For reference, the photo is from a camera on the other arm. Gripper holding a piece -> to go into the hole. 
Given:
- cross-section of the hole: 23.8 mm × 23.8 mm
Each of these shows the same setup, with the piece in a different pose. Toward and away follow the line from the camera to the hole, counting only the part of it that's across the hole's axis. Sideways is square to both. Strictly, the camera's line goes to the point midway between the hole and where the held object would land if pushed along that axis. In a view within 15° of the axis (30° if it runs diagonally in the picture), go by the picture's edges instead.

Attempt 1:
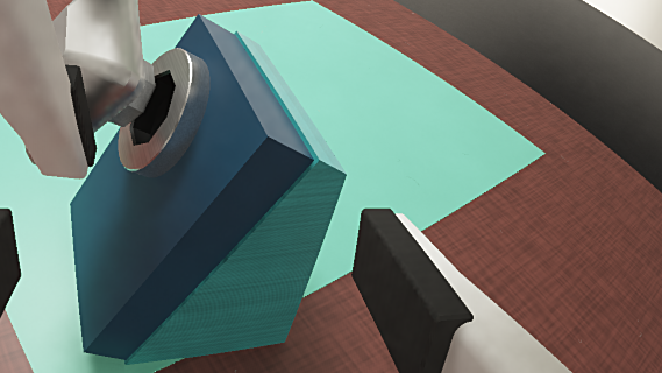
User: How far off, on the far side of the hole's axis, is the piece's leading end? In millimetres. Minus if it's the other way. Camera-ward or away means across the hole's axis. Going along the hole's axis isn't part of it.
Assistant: +2.5
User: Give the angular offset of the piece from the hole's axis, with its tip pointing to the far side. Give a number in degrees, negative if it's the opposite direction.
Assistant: +10
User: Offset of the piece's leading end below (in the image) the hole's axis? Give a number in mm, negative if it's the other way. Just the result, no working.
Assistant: -1.3
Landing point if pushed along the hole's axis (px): (150, 102)
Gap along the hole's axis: 6.9 mm

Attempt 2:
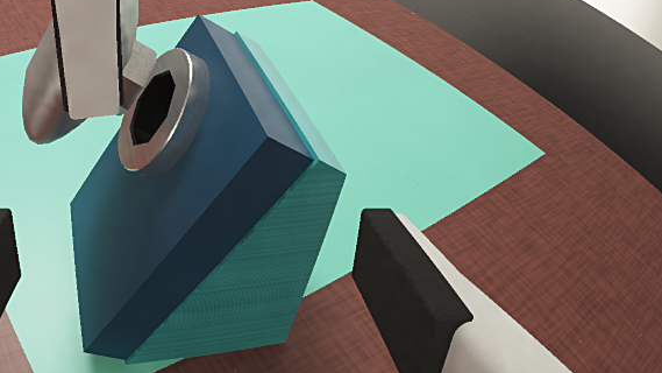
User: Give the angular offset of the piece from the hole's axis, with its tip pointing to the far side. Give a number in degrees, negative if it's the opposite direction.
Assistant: -14
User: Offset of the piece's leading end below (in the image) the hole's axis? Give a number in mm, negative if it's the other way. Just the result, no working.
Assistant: -5.0
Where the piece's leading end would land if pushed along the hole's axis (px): (157, 93)
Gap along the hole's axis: 7.1 mm

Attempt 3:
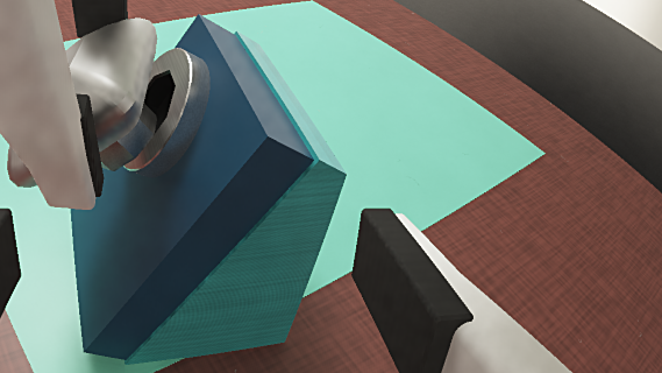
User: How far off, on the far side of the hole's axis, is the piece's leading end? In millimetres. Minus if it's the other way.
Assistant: -5.9
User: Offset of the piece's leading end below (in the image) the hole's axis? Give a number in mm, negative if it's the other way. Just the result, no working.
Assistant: +13.2
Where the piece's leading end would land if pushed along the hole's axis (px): (141, 148)
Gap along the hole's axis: 4.4 mm

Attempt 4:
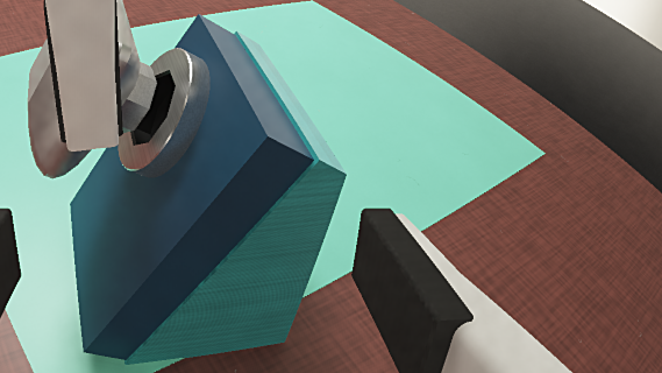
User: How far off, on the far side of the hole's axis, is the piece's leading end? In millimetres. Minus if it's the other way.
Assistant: 0.0
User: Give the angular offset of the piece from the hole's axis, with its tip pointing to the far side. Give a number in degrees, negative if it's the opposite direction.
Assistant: 0
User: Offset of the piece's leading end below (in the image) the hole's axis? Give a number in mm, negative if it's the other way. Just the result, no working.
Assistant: 0.0
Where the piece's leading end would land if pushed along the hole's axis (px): (151, 107)
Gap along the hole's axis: 5.4 mm

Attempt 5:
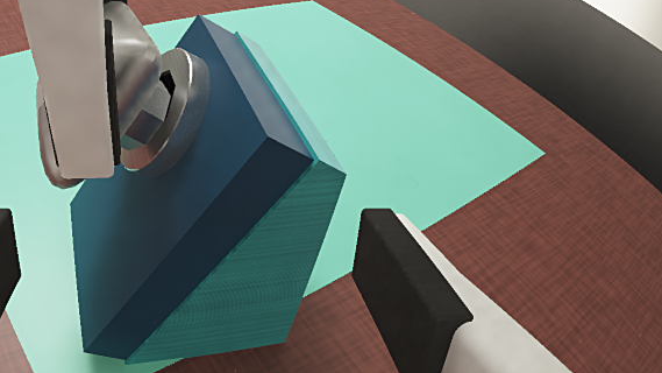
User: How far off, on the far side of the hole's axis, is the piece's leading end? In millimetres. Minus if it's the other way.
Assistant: -6.9
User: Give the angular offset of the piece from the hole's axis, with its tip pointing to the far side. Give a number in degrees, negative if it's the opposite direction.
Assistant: +1
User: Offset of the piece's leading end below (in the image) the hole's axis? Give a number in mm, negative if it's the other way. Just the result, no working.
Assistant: +3.3
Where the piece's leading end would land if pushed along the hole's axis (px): (155, 120)
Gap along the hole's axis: 2.7 mm

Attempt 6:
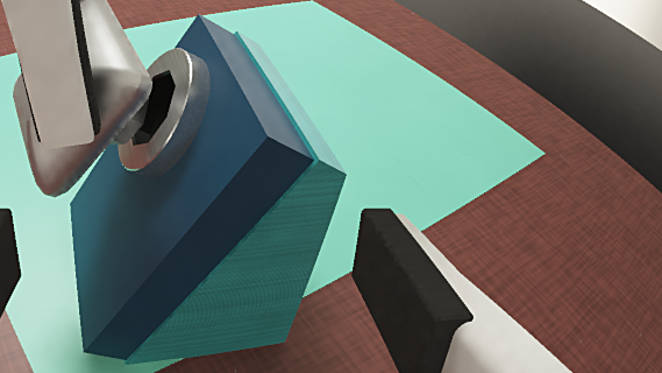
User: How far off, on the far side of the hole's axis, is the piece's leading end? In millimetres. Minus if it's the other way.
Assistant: +2.6
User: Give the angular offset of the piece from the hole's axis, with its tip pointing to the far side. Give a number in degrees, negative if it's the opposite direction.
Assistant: +15
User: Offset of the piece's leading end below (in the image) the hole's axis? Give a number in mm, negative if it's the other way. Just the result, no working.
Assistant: +5.0
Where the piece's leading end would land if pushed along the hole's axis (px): (142, 120)
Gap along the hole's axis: 6.7 mm
